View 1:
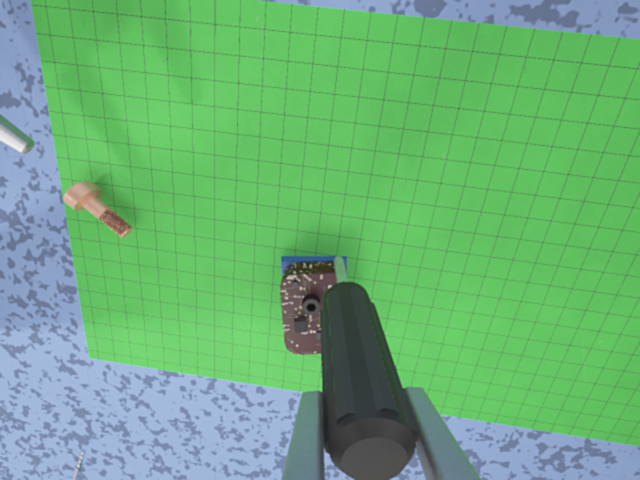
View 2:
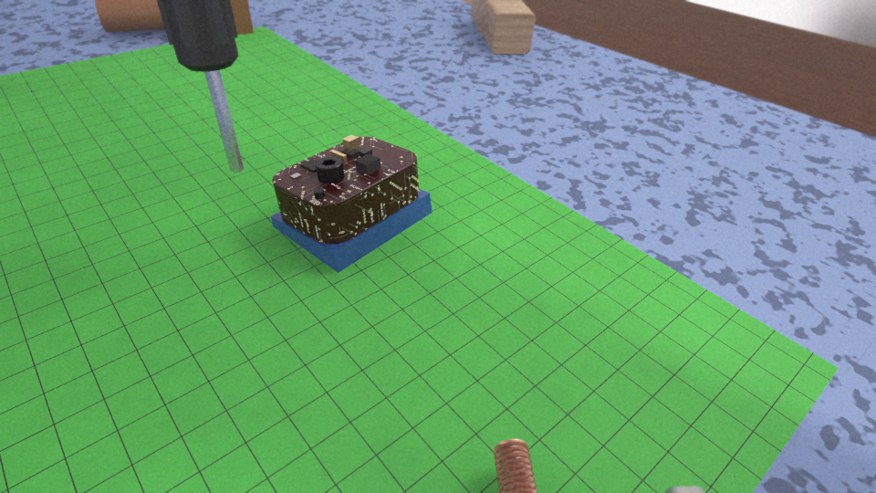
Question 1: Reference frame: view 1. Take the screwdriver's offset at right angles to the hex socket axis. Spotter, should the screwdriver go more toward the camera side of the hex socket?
No
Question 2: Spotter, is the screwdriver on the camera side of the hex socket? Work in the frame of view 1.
Yes
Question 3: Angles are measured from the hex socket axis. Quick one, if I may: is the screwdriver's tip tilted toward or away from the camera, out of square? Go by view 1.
Toward
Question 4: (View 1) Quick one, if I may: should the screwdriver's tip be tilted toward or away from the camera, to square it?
Away
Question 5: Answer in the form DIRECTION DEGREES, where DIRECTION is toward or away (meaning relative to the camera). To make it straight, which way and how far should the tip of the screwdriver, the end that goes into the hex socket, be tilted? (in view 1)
away 2
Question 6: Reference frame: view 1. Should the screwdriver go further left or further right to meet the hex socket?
left
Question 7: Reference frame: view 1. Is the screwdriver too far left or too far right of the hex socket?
right
